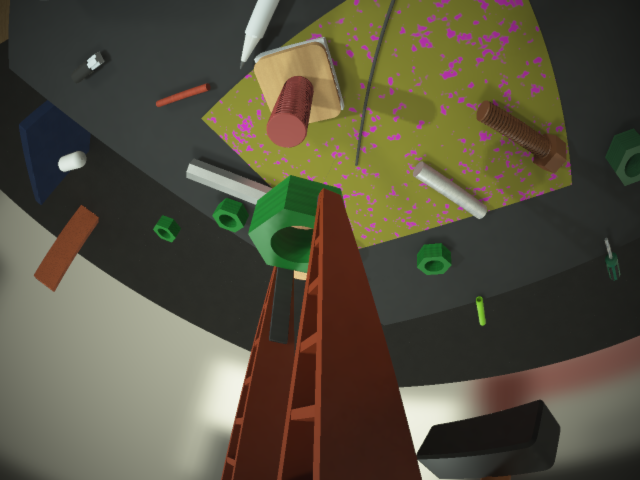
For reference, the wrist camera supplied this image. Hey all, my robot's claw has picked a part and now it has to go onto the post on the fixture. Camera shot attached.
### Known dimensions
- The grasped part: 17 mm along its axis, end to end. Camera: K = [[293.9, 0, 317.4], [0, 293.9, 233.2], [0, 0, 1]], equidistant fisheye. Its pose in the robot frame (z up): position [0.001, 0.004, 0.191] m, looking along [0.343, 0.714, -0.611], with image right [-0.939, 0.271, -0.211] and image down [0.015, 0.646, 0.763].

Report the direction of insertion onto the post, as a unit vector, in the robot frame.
[0.17, 0.00, -0.98]

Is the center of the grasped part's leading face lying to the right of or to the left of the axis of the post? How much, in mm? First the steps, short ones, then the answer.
Leading end at x=304, y=211, post at x=286, y=131
Gap along the axis ≈ 41.9 mm
Pushed straight on, it lands at x=310, y=152
Its miss has a component of 28.2 px to the right
Scale that way ≈ 2.07 px/mm
Offset = 28.2 / 2.07 = 13.6 mm
Answer: right, 13.6 mm

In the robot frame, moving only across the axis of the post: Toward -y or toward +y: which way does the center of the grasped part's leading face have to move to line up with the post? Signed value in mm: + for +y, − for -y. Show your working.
Move to the right ≈ -13.6 mm, along [-0.88, 0.46, -0.15]
Move away from the viewer ≈ -9.5 mm, along [0.45, 0.89, 0.08]
y: -13.6 × 0.46 + -9.5 × 0.89 = -14.7 mm
Answer: -14.7

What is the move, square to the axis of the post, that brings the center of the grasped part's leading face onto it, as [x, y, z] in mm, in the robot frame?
[7.7, -14.6, 1.3]

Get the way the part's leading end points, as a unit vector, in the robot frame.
[0.16, -0.01, -0.99]

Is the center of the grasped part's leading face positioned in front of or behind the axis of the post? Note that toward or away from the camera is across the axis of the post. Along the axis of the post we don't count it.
behind

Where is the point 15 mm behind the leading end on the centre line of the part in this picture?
x=300, y=241

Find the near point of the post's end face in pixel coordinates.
x=289, y=114

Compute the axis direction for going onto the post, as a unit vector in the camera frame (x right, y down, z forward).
[0.05, -0.75, 0.66]
